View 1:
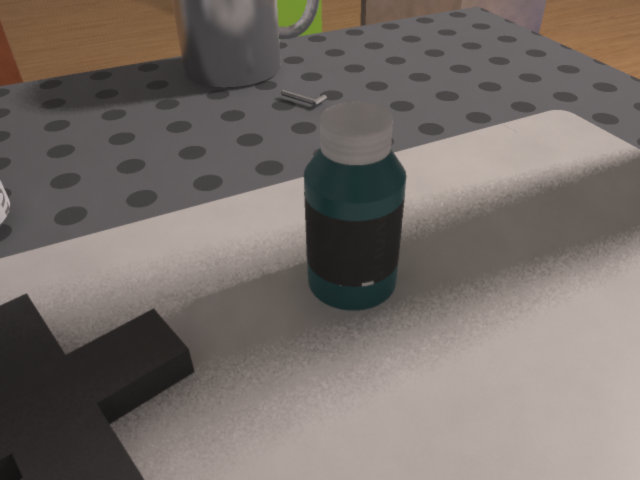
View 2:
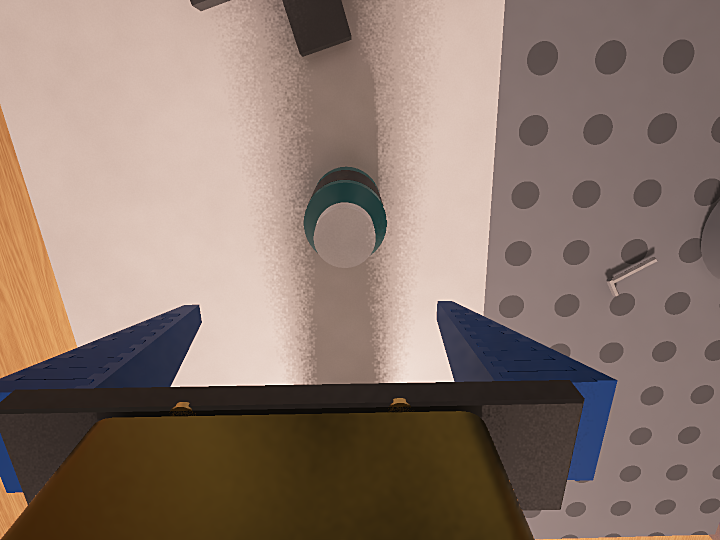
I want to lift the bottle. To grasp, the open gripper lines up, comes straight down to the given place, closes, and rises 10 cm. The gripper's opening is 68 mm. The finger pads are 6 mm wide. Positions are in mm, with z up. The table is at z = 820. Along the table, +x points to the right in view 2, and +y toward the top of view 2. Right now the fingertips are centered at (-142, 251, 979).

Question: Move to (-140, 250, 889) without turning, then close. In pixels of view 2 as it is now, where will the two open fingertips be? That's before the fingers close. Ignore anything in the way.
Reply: (265, 230) and (406, 228)

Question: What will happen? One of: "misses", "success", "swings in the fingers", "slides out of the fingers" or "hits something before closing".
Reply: success
